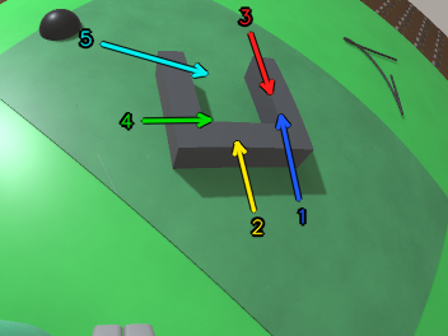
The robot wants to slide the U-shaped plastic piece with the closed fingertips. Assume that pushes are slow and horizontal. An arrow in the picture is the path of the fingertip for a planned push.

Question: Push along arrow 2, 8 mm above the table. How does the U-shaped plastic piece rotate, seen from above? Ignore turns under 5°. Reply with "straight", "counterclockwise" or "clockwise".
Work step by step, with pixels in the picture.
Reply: The push goes from [253, 210] to [237, 143].
In the picture, it goes mostly up.
The center of mass is at [233, 114]. Projected to the push's height, it's at [231, 119].
The push's line passes through the center of mass.
Pushing up, through the center of mass, slides it with almost no turn.
Answer: straight
